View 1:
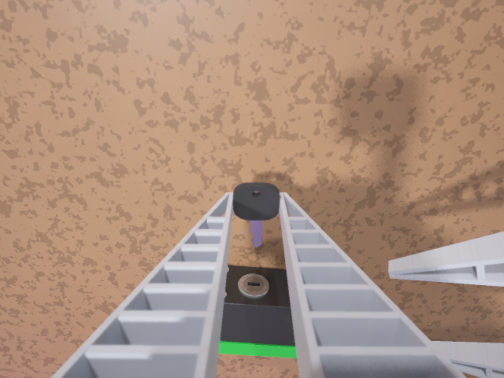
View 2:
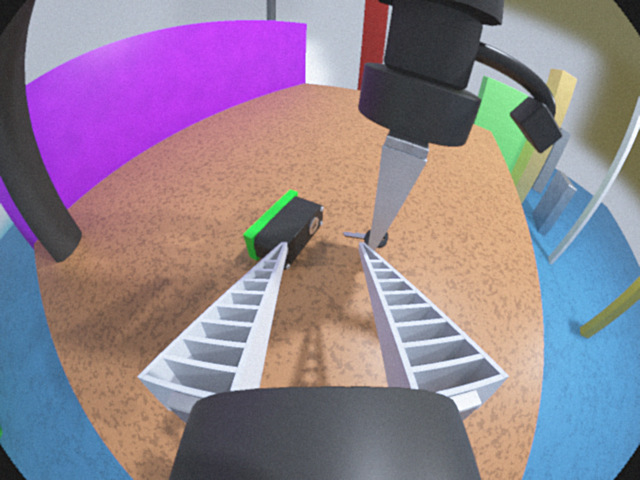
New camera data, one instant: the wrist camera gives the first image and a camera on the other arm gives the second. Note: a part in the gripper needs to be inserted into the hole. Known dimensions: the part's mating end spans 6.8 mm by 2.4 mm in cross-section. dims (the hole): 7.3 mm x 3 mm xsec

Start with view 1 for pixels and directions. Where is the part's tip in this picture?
[255, 245]
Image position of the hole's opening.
[253, 284]
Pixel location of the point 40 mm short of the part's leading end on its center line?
[256, 192]
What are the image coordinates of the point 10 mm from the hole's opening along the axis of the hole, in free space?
[255, 271]
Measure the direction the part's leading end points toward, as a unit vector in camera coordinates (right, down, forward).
[0.00, 0.74, 0.67]
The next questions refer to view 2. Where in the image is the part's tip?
[343, 233]
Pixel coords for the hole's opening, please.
[314, 226]
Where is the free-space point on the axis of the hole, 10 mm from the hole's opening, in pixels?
[322, 229]
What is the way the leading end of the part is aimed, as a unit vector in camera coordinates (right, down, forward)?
[-0.90, -0.14, 0.42]
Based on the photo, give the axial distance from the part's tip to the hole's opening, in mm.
32.1 mm
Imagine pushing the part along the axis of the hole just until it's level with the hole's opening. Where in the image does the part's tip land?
[315, 222]
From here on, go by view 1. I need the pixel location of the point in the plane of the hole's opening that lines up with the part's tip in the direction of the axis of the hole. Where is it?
[250, 288]
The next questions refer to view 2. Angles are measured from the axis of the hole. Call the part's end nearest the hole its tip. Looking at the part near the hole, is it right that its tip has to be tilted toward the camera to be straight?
Yes
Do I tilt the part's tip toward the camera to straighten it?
Yes.
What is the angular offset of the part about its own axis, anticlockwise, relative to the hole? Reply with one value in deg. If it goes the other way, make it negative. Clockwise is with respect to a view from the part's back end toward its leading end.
0
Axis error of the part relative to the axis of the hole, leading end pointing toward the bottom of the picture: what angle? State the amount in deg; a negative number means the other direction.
13
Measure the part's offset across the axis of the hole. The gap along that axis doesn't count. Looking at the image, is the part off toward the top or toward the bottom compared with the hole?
It's off toward the top of the image.
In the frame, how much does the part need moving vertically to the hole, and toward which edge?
3.8 mm, toward the bottom edge
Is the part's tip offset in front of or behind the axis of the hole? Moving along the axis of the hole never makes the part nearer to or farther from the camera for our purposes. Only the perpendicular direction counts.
In front
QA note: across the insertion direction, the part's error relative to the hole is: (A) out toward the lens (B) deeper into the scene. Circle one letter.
A
